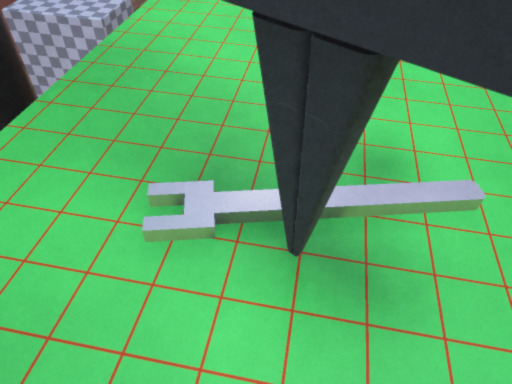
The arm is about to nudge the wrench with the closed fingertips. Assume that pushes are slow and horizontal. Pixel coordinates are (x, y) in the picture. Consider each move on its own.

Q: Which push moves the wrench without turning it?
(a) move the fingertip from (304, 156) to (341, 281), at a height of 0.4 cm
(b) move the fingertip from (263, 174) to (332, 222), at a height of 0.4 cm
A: (b)

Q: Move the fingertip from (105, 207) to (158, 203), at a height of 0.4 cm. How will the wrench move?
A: It slides along with almost no turn.
